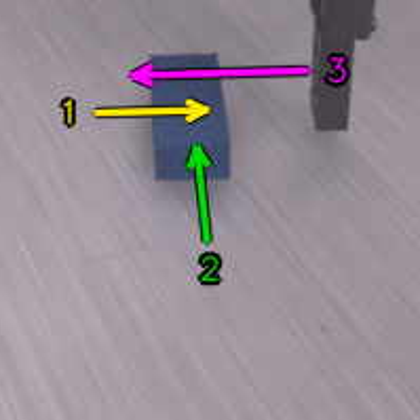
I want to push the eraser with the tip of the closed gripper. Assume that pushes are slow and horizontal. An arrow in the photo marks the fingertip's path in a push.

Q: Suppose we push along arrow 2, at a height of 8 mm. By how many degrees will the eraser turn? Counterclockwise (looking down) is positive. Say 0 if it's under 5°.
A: 0

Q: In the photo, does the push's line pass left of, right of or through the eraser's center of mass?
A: Through it

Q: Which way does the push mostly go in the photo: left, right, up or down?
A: up

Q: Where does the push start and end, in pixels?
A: From (207, 240) to (196, 148)
